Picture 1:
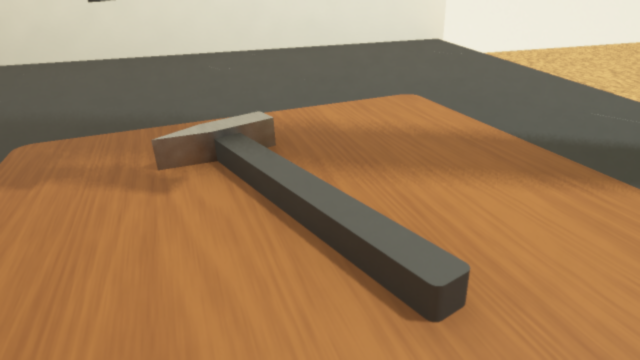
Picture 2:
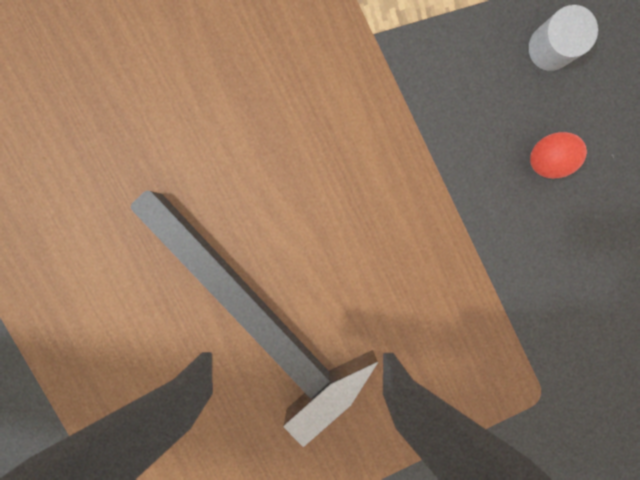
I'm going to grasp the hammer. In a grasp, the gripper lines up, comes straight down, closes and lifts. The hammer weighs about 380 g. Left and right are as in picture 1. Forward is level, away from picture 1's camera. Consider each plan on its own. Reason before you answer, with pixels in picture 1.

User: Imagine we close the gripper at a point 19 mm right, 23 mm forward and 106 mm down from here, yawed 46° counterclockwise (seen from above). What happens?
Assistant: Open fingertips: (189, 183) and (298, 149)
Their height above the table: 11 mm
Way in: clear.
The fingers overlap it by 7 mm from their tips.
Width at the pads: 24 mm
Once gripped, the pads press on it head-on.
Weight: about 380 g
Center of mass: (234, 144), 44 mm horizontally from the middle of where it's gripped
The pads can hold that.
Answer: It's held firmly, and lifts cleanly.

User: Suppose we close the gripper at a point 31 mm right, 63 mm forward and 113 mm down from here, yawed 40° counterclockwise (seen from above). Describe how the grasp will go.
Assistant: Open fingertips: (220, 165) and (319, 140)
Their height above the table: 5 mm
Way in: clear.
The fingers overlap it by 13 mm from their tips.
Width at the pads: 25 mm
Once gripped, the pads press on it head-on.
Weight: about 380 g
Center of mass: (234, 144), 18 mm horizontally from the middle of where it's gripped
The pads can hold that.
Answer: It's held firmly, and lifts cleanly.

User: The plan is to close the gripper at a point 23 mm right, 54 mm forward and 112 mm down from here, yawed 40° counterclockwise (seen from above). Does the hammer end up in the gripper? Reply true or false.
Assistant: Open fingertips: (207, 170) and (309, 143)
Their height above the table: 5 mm
Way in: clear.
The fingers overlap it by 13 mm from their tips.
Width at the pads: 24 mm
Once gripped, the pads press on it head-on.
Weight: about 380 g
Center of mass: (234, 144), 20 mm horizontally from the middle of where it's gripped
The pads can hold that.
Answer: true
